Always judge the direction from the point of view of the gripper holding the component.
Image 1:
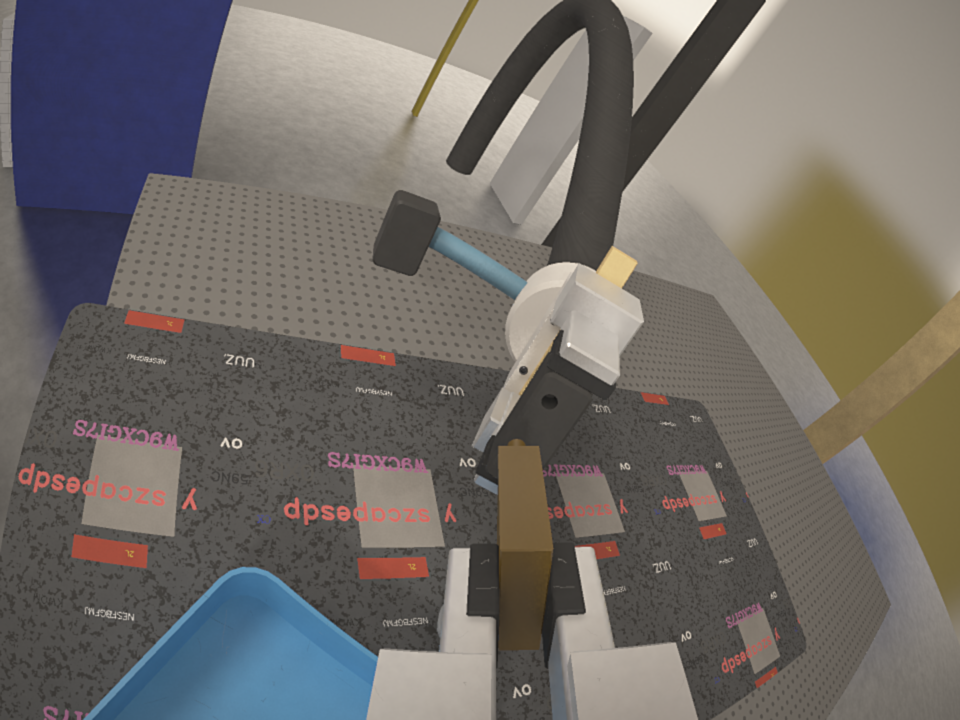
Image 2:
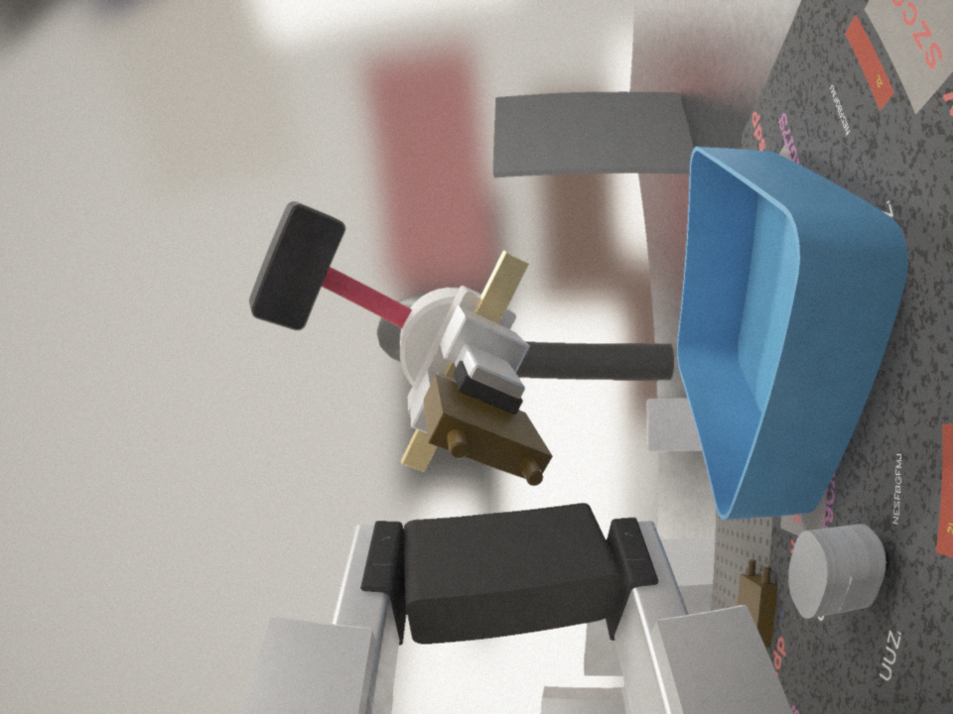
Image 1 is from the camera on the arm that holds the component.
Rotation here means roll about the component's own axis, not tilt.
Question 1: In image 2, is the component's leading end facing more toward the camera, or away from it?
toward
